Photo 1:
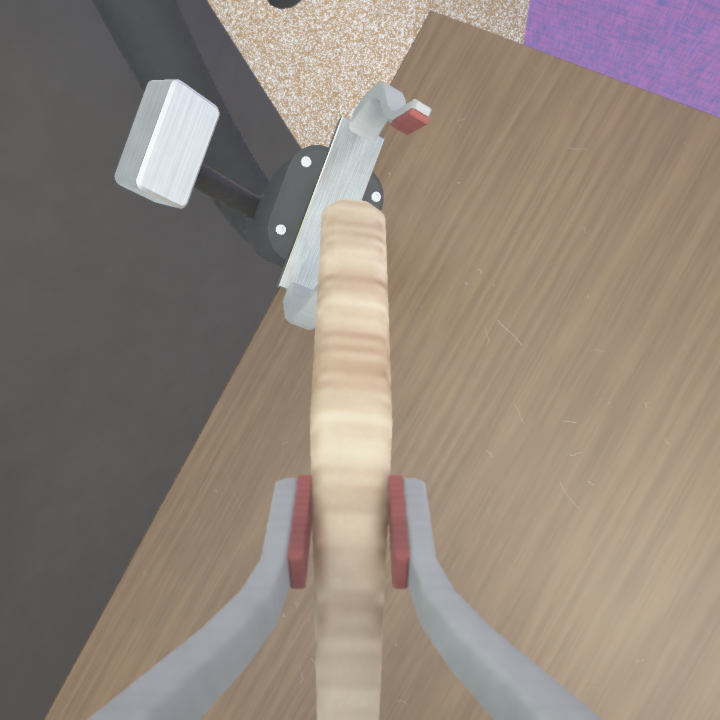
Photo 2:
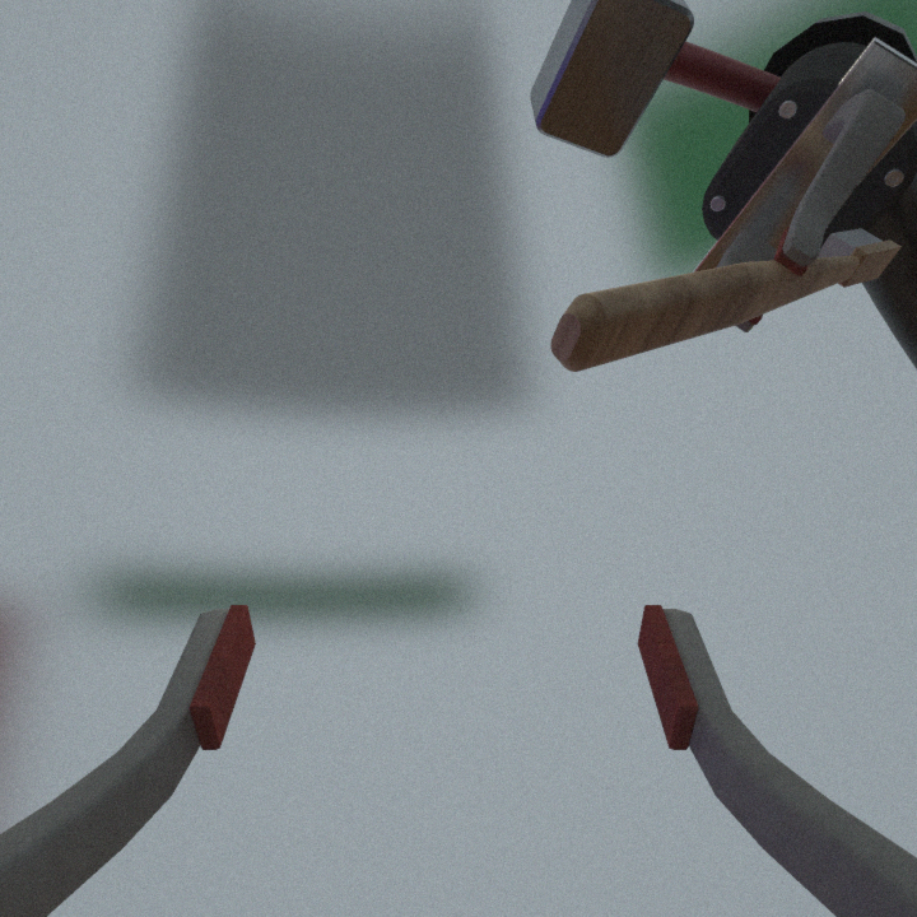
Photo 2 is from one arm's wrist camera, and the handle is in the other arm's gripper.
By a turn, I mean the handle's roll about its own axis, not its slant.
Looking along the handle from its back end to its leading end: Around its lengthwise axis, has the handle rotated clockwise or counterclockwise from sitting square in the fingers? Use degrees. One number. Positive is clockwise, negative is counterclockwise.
10
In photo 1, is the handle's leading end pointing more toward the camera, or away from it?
Away
